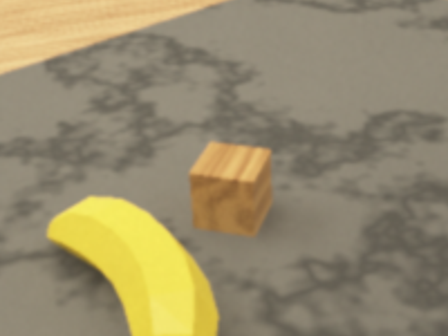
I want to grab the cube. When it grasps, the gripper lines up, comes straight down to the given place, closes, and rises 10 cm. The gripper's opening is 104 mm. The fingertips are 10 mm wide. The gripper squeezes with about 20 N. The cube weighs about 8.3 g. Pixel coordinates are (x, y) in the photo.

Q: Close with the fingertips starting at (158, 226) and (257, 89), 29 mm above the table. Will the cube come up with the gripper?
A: No.
